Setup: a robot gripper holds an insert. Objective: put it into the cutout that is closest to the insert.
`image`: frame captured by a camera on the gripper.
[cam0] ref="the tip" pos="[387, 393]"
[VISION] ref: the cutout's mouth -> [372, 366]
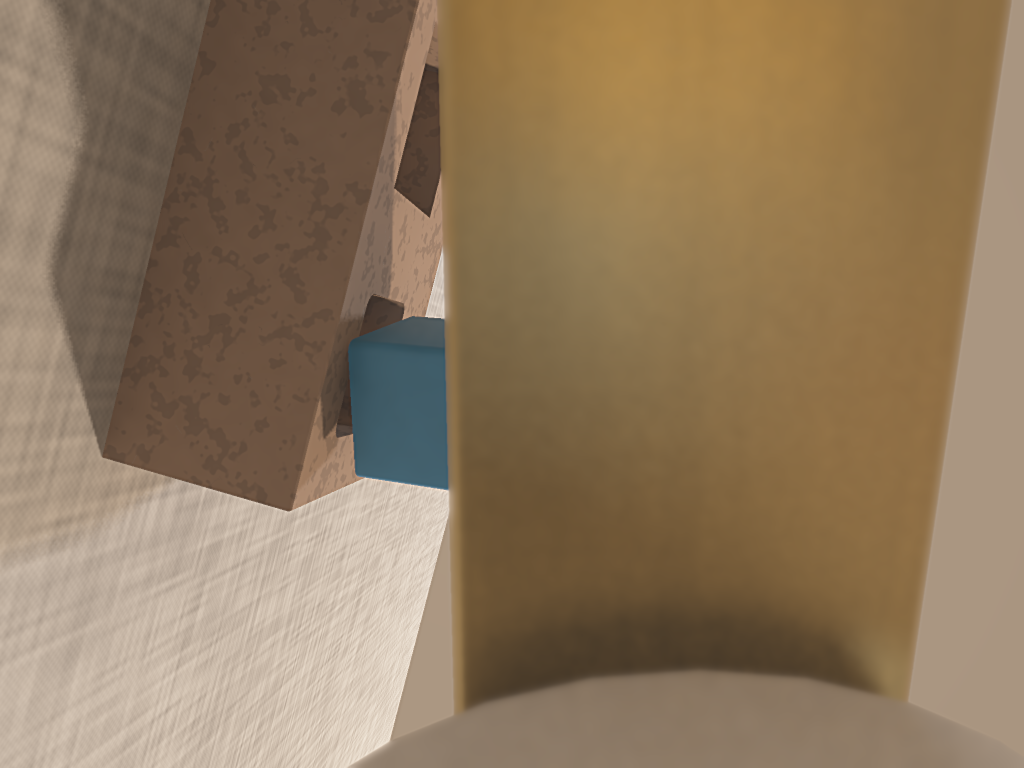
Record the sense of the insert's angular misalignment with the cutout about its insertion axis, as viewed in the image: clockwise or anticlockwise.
anticlockwise

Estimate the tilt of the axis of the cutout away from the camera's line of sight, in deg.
75°

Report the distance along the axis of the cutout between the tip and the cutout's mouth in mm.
7 mm

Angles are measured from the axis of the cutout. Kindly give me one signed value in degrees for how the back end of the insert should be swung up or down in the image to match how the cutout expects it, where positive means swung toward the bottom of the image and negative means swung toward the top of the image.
+8°

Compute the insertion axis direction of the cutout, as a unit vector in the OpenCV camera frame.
[-0.96, -0.26, 0.10]

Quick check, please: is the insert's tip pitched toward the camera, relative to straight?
No

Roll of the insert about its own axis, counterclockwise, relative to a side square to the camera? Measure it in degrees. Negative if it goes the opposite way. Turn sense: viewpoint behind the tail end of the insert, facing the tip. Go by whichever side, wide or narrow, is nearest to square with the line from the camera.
18

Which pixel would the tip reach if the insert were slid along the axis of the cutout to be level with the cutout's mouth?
[358, 385]

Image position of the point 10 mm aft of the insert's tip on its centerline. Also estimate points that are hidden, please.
[429, 397]

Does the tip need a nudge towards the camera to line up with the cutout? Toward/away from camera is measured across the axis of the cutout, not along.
No

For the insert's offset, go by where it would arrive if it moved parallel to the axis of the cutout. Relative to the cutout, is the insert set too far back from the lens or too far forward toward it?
Too far forward toward the lens, 7 mm.

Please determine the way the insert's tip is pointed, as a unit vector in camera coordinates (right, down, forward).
[-0.93, -0.10, 0.34]

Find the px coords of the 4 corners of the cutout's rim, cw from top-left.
[369, 292], [406, 304], [374, 428], [333, 439]
